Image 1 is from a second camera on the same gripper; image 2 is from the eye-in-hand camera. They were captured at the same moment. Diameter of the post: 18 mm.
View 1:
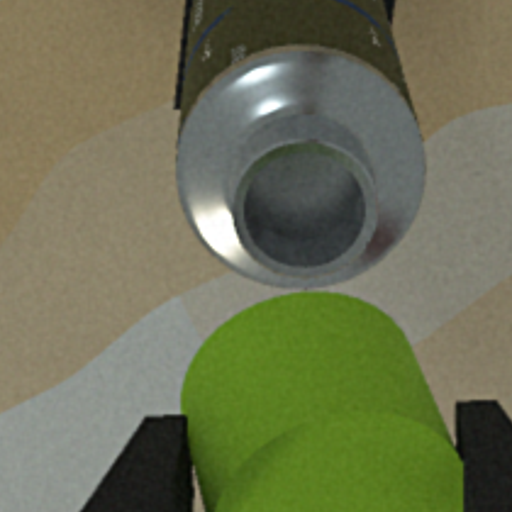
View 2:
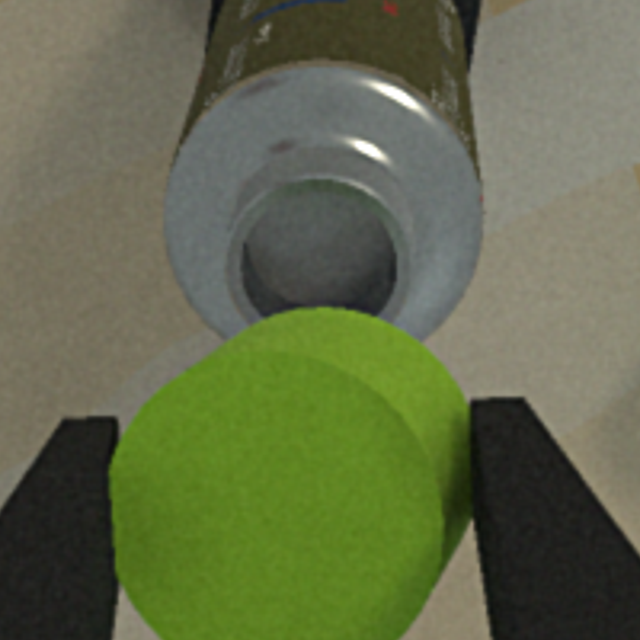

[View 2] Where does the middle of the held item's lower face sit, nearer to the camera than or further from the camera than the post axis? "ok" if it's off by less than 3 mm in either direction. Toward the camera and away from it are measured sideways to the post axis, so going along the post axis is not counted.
ok
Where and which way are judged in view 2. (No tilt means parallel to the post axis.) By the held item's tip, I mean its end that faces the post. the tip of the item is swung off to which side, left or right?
right
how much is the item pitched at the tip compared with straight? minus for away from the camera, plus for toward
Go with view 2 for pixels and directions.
-10°
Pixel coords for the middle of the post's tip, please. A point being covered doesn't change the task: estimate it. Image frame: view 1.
[304, 210]
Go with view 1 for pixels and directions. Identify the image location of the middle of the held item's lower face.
[298, 390]
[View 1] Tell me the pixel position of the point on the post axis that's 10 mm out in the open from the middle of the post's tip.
[307, 241]
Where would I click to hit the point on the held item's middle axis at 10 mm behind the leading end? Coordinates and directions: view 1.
[320, 453]
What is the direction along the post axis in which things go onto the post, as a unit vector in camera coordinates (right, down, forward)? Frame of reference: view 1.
[-0.04, -0.44, 0.89]
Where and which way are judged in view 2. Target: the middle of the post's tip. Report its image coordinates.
[318, 267]
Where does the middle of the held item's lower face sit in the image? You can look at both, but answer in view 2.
[327, 460]
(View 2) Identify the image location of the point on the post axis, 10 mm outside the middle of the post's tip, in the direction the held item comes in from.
[315, 302]
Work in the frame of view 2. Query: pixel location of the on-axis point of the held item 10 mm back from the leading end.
[299, 491]
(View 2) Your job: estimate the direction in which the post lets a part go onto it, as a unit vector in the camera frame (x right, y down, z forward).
[0.04, -0.37, 0.93]
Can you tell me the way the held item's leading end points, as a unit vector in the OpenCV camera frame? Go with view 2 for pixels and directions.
[0.21, -0.19, 0.96]
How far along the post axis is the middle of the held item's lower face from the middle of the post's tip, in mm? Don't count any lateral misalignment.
47.5 mm
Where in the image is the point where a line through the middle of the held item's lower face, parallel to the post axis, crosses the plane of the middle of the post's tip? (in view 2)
[340, 260]
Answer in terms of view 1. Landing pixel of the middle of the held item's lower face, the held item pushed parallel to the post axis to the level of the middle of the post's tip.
[287, 216]
